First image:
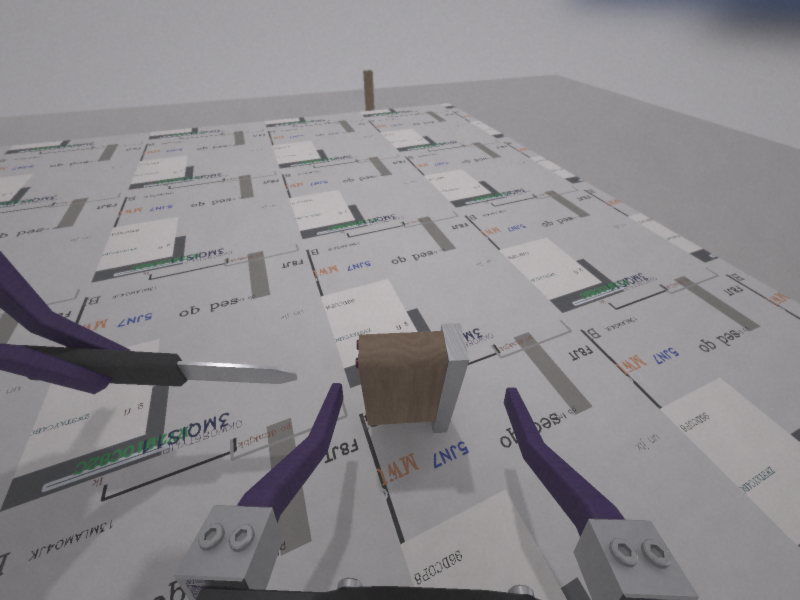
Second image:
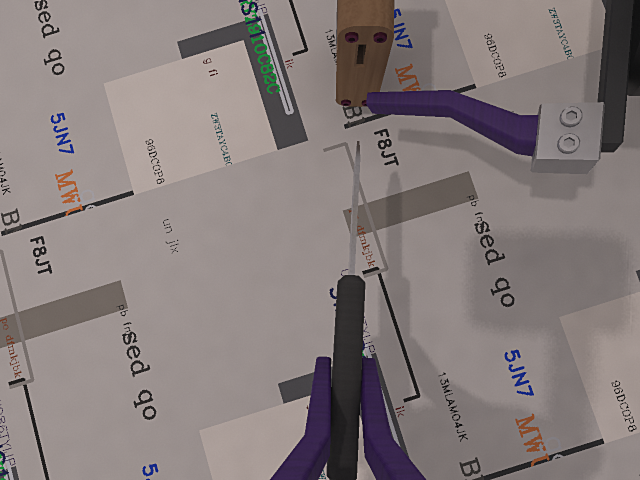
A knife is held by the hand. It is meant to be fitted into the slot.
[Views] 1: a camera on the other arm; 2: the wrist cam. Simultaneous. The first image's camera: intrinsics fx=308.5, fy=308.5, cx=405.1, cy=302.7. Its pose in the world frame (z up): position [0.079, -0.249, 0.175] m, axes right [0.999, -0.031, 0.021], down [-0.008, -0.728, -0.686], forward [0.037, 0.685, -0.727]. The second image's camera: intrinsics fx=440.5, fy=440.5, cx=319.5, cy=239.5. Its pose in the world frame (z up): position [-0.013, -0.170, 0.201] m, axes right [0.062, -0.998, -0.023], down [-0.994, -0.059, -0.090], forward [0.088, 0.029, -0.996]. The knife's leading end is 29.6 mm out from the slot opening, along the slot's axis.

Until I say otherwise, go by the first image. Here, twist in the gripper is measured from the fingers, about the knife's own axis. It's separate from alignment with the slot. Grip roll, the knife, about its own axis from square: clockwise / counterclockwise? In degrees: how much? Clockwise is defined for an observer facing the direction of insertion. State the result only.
0.2° clockwise

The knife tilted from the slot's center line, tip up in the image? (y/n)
no

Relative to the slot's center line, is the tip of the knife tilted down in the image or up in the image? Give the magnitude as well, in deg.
6.0° down

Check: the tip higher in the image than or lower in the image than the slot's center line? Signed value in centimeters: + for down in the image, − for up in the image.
0.17

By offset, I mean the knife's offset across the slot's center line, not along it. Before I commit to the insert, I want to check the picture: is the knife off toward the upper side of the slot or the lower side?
It's off toward the lower side in the picture.

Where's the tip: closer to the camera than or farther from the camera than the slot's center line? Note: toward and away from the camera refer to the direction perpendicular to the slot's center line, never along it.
farther

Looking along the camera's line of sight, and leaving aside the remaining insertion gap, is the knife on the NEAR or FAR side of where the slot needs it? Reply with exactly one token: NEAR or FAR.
FAR

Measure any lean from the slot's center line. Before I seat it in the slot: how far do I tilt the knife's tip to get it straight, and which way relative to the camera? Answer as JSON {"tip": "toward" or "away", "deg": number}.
{"tip": "toward", "deg": 5.2}

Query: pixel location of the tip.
(296, 376)

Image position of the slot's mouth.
(362, 369)

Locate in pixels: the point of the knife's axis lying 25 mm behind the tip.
(237, 373)

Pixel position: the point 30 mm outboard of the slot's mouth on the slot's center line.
(293, 372)

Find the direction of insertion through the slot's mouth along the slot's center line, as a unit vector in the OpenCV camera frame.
[1.00, -0.04, 0.07]

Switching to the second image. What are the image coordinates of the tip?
(357, 143)

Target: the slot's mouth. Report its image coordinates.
(361, 56)

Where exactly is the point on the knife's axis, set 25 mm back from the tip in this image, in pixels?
(354, 212)

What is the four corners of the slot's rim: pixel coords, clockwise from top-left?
(358, 45), (366, 45), (363, 66), (356, 66)

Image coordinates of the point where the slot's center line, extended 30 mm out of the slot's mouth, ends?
(359, 141)

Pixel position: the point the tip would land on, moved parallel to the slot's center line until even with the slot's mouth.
(359, 62)

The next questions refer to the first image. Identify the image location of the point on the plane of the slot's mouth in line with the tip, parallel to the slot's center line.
(363, 372)
